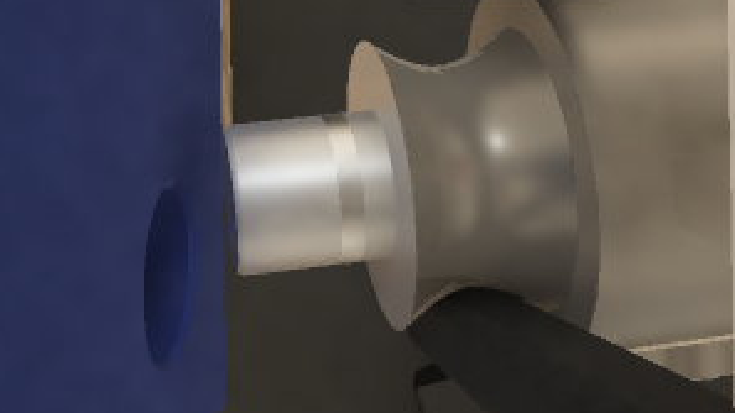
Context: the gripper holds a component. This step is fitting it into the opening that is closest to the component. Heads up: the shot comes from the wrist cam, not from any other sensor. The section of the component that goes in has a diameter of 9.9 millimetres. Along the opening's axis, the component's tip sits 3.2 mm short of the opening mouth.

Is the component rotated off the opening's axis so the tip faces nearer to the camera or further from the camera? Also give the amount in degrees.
18° nearer
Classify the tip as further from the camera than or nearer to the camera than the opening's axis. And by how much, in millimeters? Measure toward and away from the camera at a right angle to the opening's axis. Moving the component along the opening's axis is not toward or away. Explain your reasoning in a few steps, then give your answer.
Tip at (228, 200), opening at (171, 274)
Gap along the axis ≈ 3.2 mm
Pushed straight in, it lands at (182, 198)
Its miss has a component of 7.4 px further from the camera
Scale that way ≈ 4.12 px/mm
Offset = 7.4 / 4.12 = 1.8 mm
Answer: 1.8 mm further
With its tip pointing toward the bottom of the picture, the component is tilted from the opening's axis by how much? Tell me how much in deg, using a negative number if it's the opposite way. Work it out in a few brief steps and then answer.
Tip at (228, 200)
30 mm back along its center line: (655, 151)
If it were straight, that would be at (705, 213)
The difference has a component of 69.2 px toward the top of the picture
At about 15.5 px/mm, that's 69.2 / 15.5 = 4.5 mm
Its tail end leans asin(4.5 / 30) = 9° that way, so its tip points toward the bottom of the picture
Answer: 9
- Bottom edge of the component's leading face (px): (236, 272)
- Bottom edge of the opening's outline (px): (167, 365)
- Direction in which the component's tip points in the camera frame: [-0.99, 0.09, -0.12]
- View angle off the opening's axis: 74°
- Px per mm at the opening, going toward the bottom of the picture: 16.0
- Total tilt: 20°
